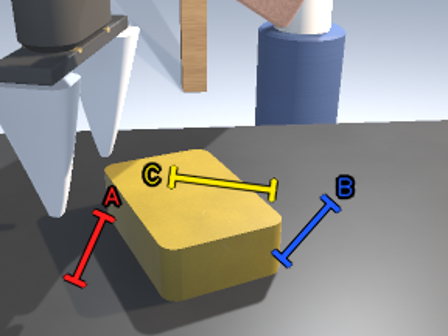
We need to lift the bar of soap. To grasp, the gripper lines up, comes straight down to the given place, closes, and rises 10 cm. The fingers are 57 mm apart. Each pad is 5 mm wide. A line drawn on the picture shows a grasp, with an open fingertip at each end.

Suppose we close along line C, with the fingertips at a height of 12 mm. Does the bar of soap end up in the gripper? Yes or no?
No
